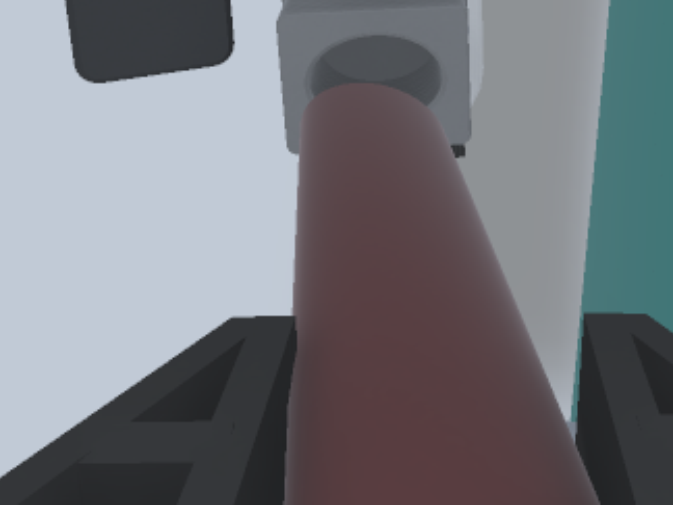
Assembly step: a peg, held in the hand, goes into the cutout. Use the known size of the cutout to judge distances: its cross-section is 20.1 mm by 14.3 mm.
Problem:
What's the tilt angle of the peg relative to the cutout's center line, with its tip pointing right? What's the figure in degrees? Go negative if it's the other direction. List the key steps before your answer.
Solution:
Tip at (374,137)
50 mm back along its center line: (416,355)
If it were straight, that would be at (365,406)
The difference has a component of 49.1 px right
At about 12.91 px/mm, that's 49.1 / 12.91 = 3.8 mm
Its rear end leans asin(3.8 / 50) = 4° that way, so its tip points left
Final answer: -4
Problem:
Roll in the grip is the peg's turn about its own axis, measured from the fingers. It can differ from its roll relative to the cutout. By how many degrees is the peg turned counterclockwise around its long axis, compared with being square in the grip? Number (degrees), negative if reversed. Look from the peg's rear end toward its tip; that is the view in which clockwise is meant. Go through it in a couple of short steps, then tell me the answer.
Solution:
Across its tip, its midline runs from (303,114) to (443,159)
Square in the fingers, that would run from (298,141) to (448,133)
So it's rolled about 22° clockwise
Final answer: -22
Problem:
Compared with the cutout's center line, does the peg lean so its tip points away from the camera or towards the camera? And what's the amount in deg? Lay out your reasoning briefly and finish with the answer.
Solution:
Tip at (374,137)
50 mm back along its center line: (416,355)
If it were straight, that would be at (365,406)
The difference has a component of 47.2 px towards the camera
At about 10.96 px/mm, that's 47.2 / 10.96 = 4.3 mm
Its rear end leans asin(4.3 / 50) = 5° that way, so its tip points away from the camera
Final answer: away, 5 degrees
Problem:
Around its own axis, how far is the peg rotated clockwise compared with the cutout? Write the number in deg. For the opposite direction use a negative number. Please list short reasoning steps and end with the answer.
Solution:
Across its tip, its midline runs from (303,114) to (443,159)
Matched to the cutout, that would run from (298,144) to (448,130)
So it's rolled about 24° clockwise
Final answer: +24
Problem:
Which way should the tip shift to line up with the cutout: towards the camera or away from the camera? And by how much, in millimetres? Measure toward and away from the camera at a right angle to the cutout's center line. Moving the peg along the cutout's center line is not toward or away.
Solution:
0.0 mm
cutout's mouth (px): (376,81)
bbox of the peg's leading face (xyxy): [300, 83, 446, 190]
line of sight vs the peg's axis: 20 degrees
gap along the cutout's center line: 20.0 mm
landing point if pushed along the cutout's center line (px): (376,81)
